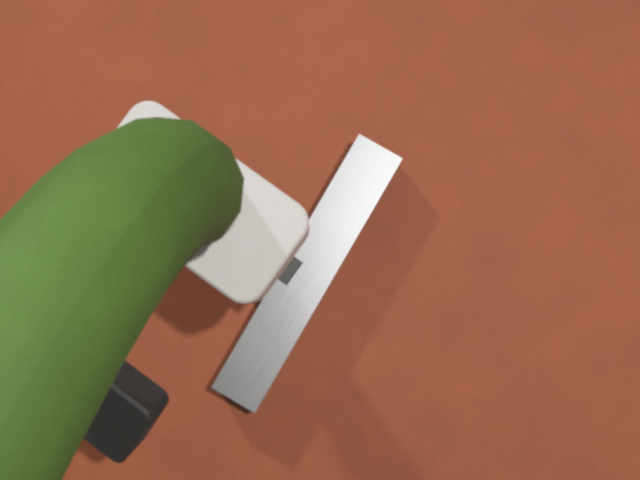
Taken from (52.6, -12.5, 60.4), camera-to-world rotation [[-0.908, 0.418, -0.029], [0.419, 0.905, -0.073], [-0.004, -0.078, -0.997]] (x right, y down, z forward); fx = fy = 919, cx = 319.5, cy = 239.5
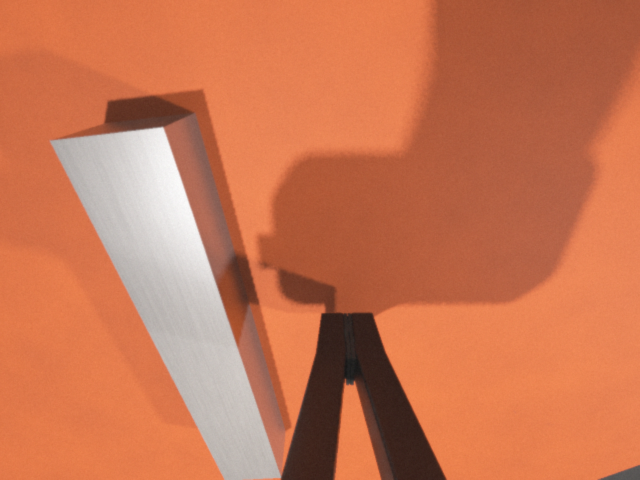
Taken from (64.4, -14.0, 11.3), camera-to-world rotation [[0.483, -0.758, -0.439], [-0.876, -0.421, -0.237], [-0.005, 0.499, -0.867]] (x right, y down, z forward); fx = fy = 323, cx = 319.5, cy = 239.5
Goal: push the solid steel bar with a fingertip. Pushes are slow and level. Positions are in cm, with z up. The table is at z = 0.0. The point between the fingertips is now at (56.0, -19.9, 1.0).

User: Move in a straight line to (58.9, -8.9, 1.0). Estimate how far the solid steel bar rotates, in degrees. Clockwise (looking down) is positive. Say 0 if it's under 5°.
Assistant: -18

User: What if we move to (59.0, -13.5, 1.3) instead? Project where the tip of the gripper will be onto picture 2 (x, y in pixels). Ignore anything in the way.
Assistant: (231, 206)

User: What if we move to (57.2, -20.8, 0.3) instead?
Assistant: (377, 304)
